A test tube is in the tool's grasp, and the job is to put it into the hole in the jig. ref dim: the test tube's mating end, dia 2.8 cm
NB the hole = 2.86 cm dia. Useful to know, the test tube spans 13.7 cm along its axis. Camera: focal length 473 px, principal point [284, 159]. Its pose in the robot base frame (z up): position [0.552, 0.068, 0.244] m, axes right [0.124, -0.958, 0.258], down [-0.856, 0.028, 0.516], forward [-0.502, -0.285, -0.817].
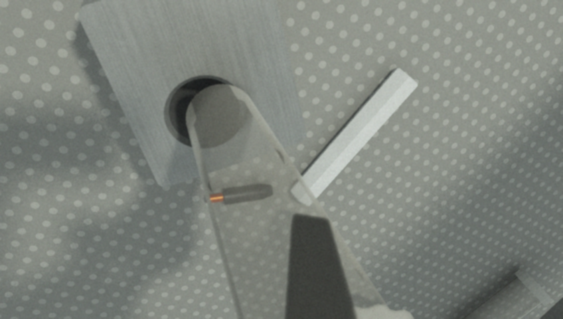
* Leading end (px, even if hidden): [221, 117]
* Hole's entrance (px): [205, 113]
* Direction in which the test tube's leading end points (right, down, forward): [-0.27, -0.43, 0.86]
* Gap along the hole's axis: 2.3 mm
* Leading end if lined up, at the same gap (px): [206, 116]
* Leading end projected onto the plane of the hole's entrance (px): [220, 114]
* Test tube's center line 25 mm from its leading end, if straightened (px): [231, 148]
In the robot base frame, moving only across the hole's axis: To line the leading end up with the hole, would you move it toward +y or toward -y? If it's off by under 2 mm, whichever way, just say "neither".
+y
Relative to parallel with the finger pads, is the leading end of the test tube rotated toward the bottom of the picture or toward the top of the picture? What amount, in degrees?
6° down
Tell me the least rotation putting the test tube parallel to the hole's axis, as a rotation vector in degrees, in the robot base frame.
[0, -6, 0]
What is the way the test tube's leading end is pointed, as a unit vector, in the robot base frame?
[-0.10, 0.01, -1.00]
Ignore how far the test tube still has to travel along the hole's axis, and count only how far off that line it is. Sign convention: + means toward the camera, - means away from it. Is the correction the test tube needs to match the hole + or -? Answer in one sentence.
The correction is +.
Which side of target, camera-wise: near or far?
Far.
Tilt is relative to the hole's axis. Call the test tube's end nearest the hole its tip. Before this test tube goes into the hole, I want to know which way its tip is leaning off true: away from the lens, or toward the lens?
Away from the lens
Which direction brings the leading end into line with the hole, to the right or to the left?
Left
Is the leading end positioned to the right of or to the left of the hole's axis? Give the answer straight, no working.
Right
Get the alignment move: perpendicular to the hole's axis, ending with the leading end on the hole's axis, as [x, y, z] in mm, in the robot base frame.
[0.5, 6.0, 0.0]
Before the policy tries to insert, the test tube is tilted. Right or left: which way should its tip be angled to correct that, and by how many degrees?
Right, 2 degrees
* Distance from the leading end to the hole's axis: 6.0 mm
